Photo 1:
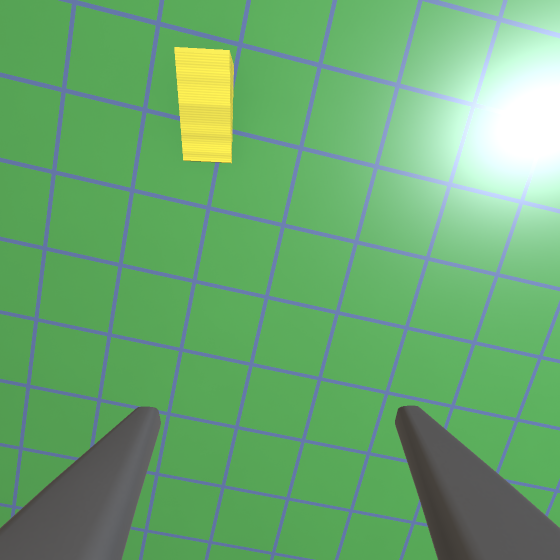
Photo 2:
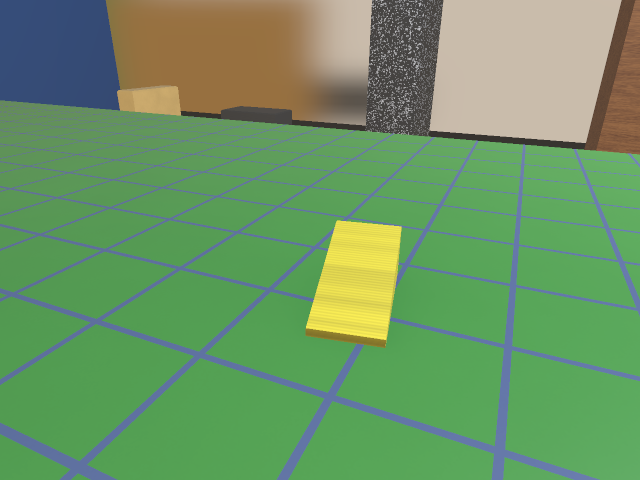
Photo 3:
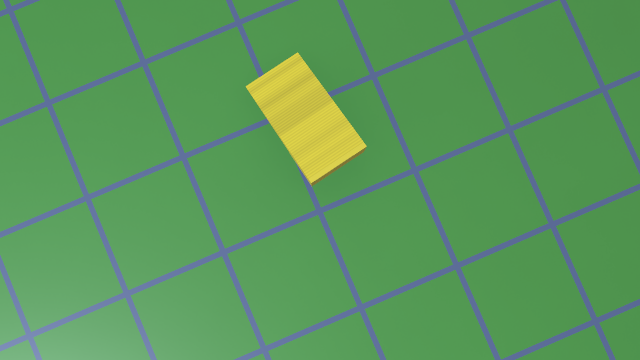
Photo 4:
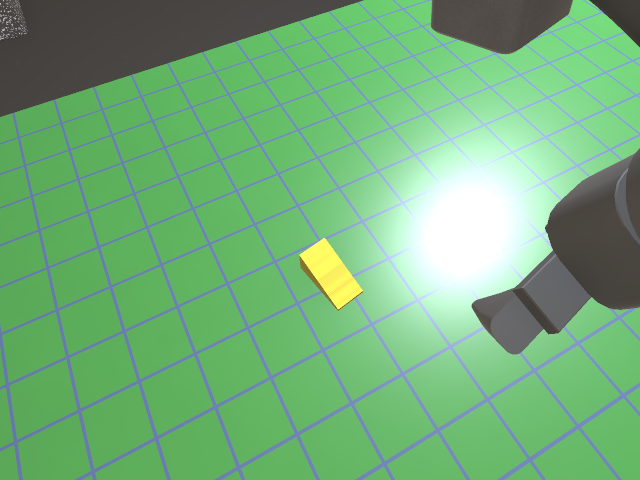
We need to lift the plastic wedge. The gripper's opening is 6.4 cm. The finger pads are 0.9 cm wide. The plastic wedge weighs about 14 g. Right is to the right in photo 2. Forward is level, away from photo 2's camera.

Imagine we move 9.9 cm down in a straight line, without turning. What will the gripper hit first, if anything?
Nothing
